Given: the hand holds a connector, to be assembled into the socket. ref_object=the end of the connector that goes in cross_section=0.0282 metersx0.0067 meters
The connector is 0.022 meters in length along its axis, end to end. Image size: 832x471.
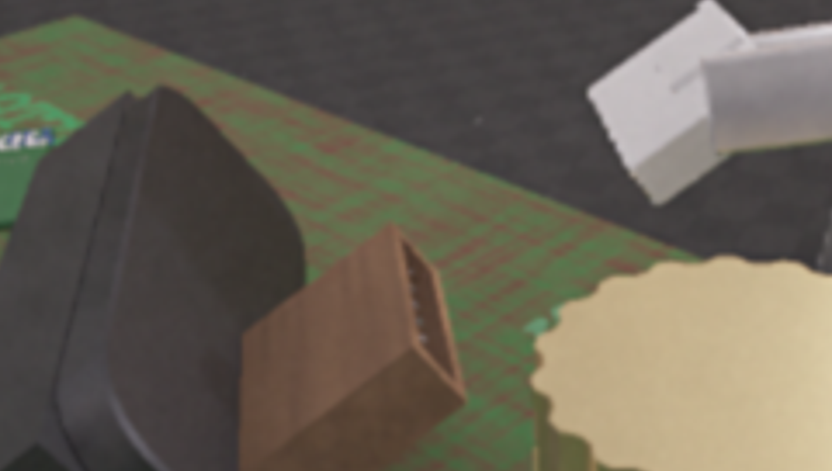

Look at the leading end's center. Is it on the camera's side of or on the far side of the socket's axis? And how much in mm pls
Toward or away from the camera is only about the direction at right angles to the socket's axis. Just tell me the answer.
3.5 mm to the far side

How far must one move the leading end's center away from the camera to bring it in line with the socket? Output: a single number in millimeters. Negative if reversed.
-3.5

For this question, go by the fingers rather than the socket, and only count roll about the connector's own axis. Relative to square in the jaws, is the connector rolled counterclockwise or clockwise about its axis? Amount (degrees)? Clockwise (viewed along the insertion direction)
20° counterclockwise

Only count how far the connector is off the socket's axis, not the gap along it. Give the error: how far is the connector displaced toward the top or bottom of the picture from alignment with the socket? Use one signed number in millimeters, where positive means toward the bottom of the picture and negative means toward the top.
-1.5 mm

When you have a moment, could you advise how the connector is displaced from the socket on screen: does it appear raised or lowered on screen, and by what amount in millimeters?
Raised, 1.5 mm
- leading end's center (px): [619, 145]
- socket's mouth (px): [426, 305]
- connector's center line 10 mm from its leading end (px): [681, 101]
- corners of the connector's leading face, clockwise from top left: [586, 89], [612, 124], [657, 208], [628, 169]
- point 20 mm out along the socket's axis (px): [547, 214]
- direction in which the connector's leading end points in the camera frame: [-0.81, 0.59, 0.05]
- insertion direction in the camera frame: [-0.79, 0.61, 0.05]
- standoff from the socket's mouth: 32.8 mm
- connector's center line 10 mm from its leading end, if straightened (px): [679, 99]
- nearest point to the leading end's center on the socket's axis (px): [625, 155]
